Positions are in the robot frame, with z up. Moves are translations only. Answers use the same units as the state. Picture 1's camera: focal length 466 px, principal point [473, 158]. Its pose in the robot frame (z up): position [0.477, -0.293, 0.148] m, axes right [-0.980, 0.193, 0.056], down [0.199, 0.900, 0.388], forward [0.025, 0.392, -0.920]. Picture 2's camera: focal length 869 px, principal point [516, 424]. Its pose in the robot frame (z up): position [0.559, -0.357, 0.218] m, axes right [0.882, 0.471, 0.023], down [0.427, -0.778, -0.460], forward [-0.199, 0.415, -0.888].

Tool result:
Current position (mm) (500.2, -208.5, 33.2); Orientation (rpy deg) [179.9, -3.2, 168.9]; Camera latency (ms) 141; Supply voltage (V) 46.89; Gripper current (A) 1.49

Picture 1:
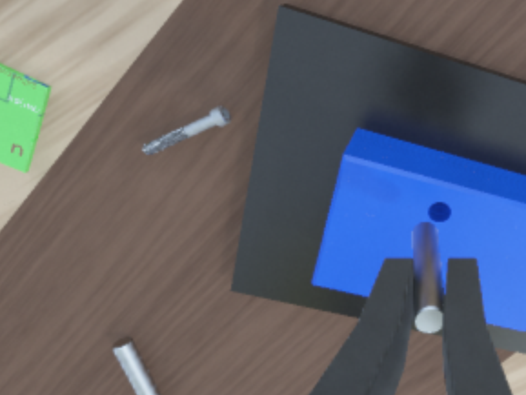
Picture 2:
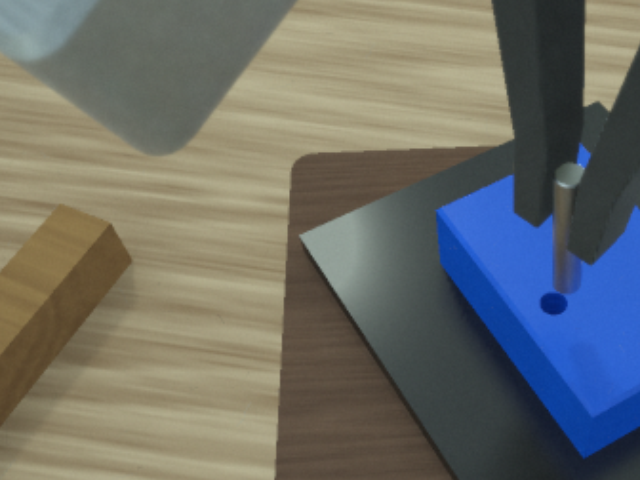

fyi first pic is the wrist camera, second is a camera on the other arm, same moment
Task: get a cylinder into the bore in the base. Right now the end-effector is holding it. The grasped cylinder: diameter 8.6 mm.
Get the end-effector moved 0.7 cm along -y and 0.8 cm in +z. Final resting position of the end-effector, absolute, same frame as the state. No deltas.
(500.2, -215.5, 41.2)
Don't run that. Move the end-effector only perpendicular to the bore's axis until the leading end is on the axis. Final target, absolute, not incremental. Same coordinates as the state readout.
(495.8, -206.3, 33.2)
